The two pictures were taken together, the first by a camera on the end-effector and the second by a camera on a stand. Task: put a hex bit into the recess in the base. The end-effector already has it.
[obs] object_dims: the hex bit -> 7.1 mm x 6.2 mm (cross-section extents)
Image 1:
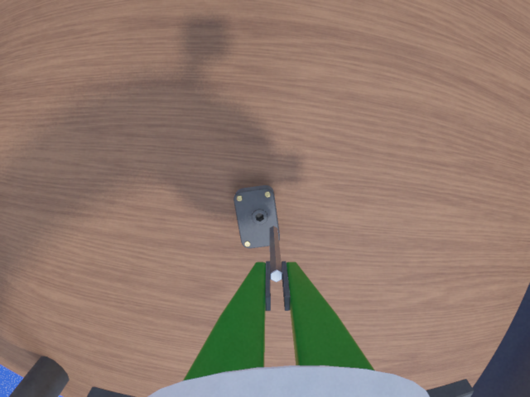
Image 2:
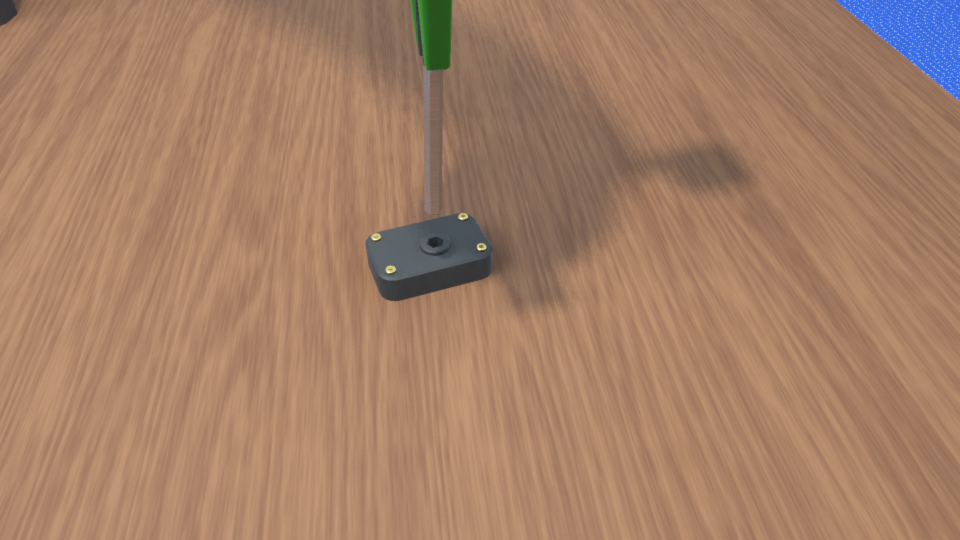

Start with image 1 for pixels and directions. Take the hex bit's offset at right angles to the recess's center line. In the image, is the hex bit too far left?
No
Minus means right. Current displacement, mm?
-11 mm
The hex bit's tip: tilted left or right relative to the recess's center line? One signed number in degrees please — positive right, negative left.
0
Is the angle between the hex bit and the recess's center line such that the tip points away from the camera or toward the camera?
Away
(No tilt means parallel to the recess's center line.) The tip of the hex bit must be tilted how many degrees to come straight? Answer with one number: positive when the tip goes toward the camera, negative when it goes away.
+3°
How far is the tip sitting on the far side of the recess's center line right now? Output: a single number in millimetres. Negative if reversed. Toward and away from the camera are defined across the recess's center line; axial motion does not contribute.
2
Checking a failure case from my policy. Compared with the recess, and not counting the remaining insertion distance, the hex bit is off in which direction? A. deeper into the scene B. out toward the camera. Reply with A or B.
A
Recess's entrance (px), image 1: (259, 217)
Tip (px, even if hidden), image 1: (273, 230)
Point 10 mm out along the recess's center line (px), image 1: (259, 221)
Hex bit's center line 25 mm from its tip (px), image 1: (274, 241)
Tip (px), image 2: (433, 210)
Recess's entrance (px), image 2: (435, 242)
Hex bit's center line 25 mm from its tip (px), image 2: (433, 158)
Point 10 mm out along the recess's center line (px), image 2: (434, 224)
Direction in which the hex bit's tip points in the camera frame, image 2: [-0.04, 0.75, 0.66]
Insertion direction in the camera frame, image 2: [0.00, 0.75, 0.66]
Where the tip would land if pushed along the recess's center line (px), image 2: (435, 258)
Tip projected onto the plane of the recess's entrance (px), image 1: (272, 219)
